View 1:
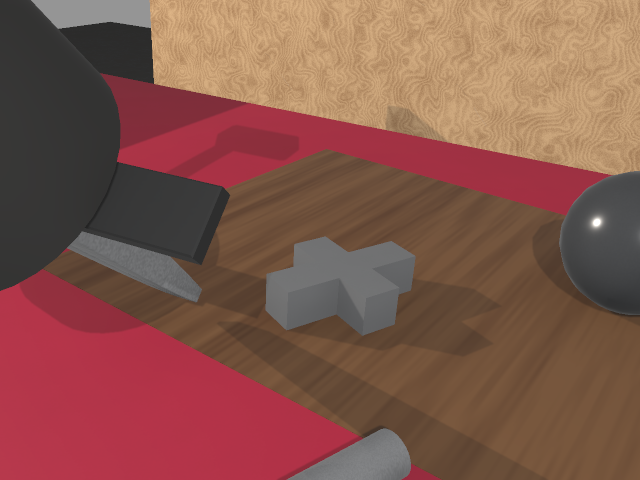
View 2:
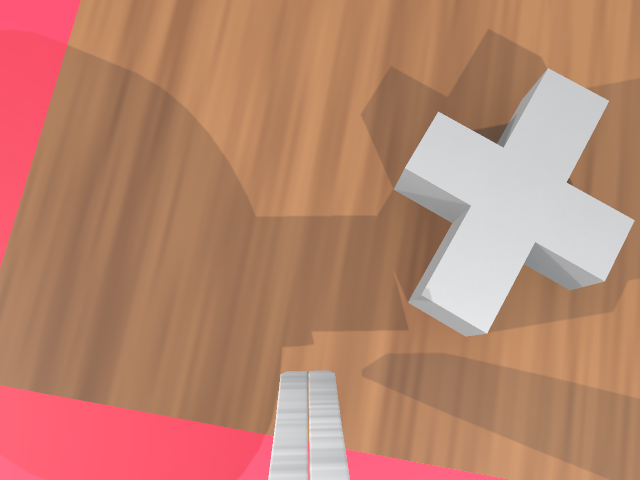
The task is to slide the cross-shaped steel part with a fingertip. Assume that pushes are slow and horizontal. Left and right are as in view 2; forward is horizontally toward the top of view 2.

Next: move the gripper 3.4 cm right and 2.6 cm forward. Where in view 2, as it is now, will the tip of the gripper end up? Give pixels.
[437, 276]

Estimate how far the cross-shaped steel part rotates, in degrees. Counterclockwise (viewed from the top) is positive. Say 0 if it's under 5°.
0

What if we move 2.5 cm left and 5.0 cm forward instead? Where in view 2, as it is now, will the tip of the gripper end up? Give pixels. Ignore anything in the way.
[216, 186]
